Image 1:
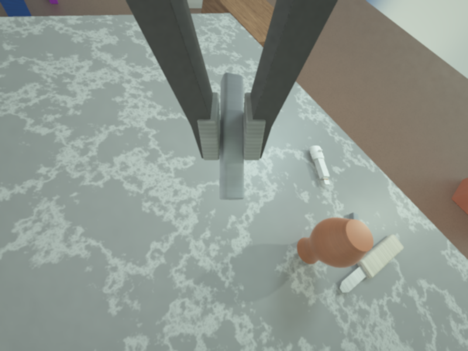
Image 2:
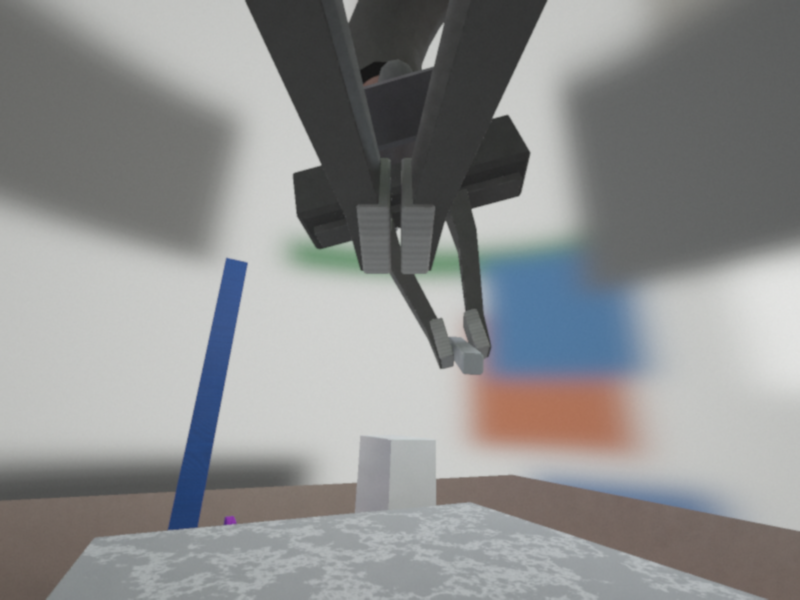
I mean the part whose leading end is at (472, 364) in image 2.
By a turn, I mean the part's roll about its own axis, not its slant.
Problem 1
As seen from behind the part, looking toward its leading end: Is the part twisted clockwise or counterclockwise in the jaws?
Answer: Counterclockwise
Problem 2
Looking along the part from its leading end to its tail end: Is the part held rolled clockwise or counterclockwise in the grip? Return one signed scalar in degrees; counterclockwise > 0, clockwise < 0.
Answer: -16
